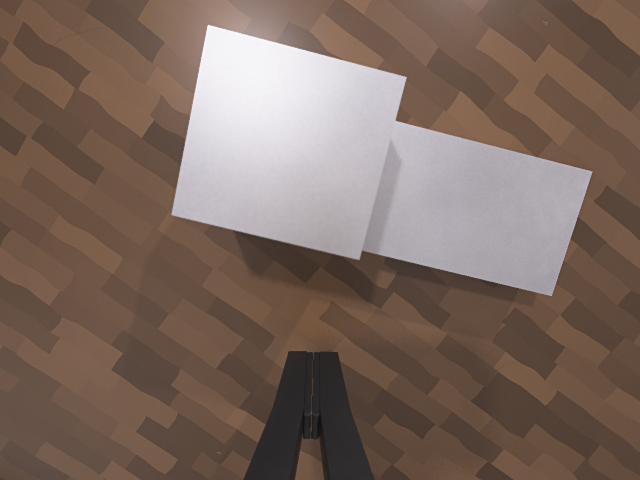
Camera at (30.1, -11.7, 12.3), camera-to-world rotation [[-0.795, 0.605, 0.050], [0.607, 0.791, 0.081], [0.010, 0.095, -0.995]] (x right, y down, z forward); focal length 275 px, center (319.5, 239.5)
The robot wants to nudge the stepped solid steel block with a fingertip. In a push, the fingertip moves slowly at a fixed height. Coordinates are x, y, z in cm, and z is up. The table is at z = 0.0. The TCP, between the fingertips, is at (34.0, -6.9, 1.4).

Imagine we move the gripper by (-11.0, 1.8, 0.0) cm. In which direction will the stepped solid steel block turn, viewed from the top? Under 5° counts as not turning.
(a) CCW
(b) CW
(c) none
a

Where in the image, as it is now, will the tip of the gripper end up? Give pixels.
(557, 237)

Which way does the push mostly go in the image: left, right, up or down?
right

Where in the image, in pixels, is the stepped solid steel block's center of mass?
(359, 181)

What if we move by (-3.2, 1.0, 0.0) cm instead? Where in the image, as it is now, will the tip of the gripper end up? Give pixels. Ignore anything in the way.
(390, 334)

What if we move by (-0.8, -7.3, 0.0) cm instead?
(216, 210)

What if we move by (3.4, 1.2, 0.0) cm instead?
(268, 429)
